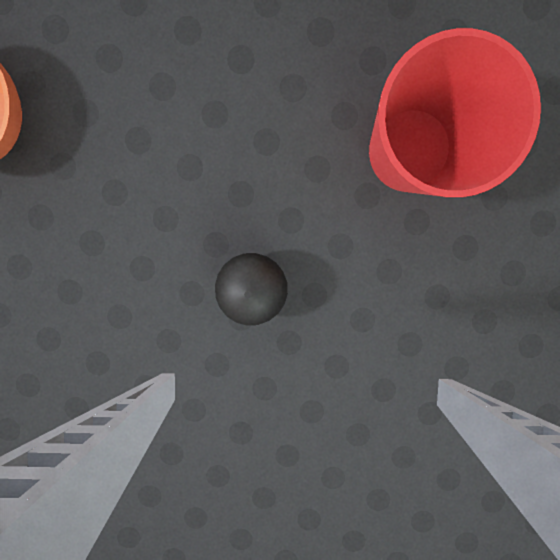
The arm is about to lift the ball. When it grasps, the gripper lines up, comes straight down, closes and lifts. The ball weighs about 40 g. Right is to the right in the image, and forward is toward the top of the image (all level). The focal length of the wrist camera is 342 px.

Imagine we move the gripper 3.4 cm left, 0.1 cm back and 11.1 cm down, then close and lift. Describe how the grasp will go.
It slips out as the fingers close.

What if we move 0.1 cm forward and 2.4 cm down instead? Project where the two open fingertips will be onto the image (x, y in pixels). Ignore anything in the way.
(191, 360) and (413, 365)

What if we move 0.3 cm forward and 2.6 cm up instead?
(147, 413) and (478, 420)

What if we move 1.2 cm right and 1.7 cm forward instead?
(205, 342) and (472, 347)

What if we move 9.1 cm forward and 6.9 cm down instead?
(209, 171) and (388, 175)

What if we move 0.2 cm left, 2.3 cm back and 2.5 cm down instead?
(190, 412) and (405, 416)

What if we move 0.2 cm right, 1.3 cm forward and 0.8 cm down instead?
(184, 346) and (435, 351)

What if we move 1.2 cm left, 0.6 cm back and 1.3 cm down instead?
(155, 387) and (393, 392)
